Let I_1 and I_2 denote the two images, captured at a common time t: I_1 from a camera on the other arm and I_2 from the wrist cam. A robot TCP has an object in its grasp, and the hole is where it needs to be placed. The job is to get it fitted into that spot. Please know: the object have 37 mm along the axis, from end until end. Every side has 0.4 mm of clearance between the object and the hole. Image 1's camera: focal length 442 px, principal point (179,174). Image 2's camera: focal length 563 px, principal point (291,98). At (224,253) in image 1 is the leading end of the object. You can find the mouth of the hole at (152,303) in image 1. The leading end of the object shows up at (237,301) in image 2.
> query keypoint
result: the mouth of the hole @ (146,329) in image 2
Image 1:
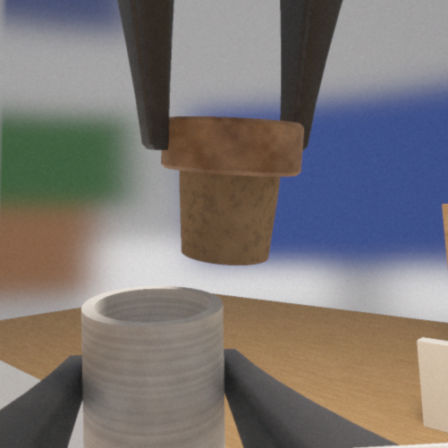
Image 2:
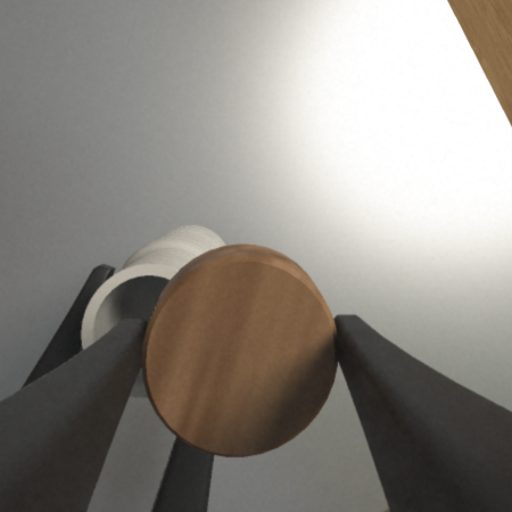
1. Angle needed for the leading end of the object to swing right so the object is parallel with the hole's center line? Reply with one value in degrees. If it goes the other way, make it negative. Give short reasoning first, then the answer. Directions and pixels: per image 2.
Leading end at (237,301)
30 mm back along its center line: (241,344)
If it were straight, that would be at (235,330)
The difference has a component of 5.6 px right
At about 4.93 px/mm, that's 5.6 / 4.93 = 1.1 mm
Its tail end leans asin(1.1 / 30) = 2° that way, so its leading end points left
Answer: 2
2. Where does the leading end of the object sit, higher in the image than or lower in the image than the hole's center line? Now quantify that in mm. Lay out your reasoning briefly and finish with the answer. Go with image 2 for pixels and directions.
Leading end at (237,301), hole at (146,329)
Gap along the axis ≈ 8.7 mm
Pushed straight in, it lands at (237,295)
Its miss has a component of 33.1 px toward the top of the picture
Scale that way ≈ 3.9 px/mm
Offset = 33.1 / 3.9 = 8.5 mm
Answer: 8.5 mm higher
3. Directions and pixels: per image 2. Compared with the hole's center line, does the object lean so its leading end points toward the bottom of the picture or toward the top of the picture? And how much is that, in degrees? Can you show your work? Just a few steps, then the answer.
Leading end at (237,301)
30 mm back along its center line: (241,344)
If it were straight, that would be at (235,330)
The difference has a component of 14.3 px toward the bottom of the picture
At about 5.18 px/mm, that's 14.3 / 5.18 = 2.8 mm
Its tail end leans asin(2.8 / 30) = 5° that way, so its leading end points toward the top of the picture
Answer: 5° up
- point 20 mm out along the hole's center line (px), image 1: (151,220)
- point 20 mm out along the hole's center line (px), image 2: (131,351)
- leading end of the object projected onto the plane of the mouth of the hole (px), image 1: (224,284)
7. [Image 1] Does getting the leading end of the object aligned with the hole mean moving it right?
no
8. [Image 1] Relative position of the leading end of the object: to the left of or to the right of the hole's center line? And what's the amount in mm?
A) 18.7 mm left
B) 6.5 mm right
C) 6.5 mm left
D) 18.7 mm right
D
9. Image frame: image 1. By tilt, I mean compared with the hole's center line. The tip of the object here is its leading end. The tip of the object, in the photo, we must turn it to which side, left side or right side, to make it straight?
right
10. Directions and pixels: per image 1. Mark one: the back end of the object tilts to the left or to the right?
right
